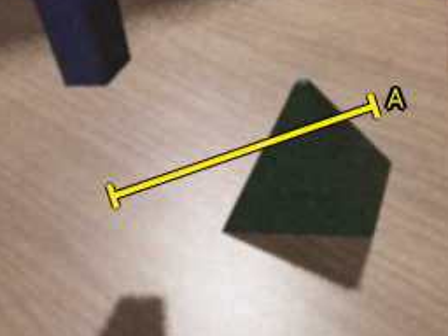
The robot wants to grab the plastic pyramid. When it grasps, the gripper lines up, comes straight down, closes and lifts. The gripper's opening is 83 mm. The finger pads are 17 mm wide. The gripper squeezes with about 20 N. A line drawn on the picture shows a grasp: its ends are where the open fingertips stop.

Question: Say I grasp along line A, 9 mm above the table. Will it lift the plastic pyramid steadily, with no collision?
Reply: No.
